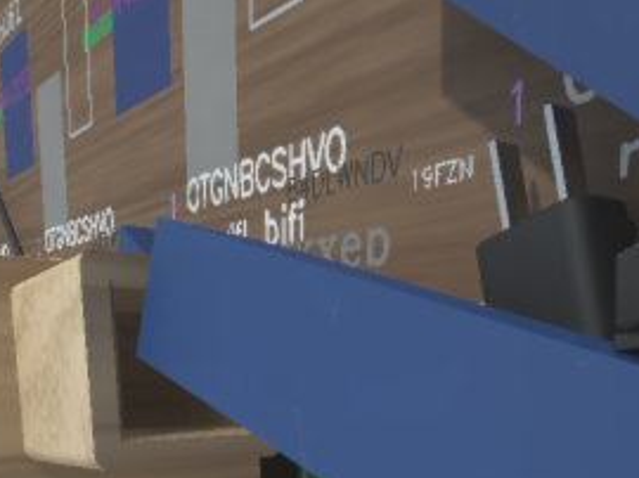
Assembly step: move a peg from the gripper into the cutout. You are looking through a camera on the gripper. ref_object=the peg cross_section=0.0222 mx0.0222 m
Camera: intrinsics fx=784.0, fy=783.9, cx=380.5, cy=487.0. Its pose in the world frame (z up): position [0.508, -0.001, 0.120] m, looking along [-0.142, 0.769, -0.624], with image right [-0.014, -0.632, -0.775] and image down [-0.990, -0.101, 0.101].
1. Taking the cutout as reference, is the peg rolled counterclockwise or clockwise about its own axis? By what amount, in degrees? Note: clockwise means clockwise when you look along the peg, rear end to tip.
clockwise, 6 degrees
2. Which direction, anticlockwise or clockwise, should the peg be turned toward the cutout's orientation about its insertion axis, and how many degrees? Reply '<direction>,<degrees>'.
anticlockwise,6
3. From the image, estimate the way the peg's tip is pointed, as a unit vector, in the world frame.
[0.27, 0.96, -0.02]
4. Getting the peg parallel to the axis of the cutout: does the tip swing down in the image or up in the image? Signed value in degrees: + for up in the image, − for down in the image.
-17
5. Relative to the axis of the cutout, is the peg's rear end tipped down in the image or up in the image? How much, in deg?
down, 17 degrees
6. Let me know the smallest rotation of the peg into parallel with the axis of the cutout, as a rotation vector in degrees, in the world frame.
[1, 0, 18]
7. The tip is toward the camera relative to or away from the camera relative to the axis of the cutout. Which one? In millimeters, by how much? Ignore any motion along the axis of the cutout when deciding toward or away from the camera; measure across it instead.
away, 4.0 mm
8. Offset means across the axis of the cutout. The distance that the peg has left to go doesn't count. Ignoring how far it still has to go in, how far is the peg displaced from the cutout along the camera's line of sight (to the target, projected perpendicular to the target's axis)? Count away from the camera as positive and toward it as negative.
+4.0 mm
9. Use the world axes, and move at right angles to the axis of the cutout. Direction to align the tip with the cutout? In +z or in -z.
+z
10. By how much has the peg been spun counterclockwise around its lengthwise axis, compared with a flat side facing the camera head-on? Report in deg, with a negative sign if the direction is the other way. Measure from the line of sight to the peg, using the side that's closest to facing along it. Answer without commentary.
13
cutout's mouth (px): (189, 361)
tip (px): (209, 298)
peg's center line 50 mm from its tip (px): (388, 378)
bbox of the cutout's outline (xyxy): [115, 286, 254, 435]
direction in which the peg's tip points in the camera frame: [-0.59, -0.37, 0.71]
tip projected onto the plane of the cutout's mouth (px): (196, 301)
